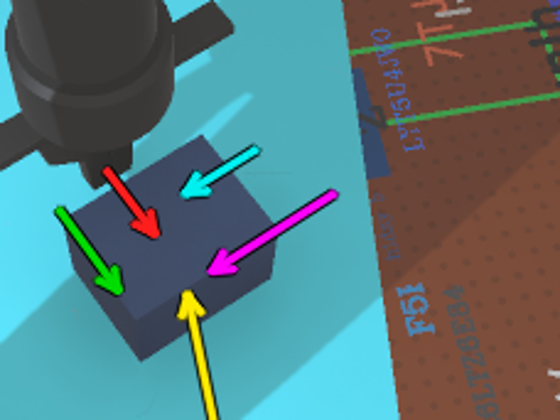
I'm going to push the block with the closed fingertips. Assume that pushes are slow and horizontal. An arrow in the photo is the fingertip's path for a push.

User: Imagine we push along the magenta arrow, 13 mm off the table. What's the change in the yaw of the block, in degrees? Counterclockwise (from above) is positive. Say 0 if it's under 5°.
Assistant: -22
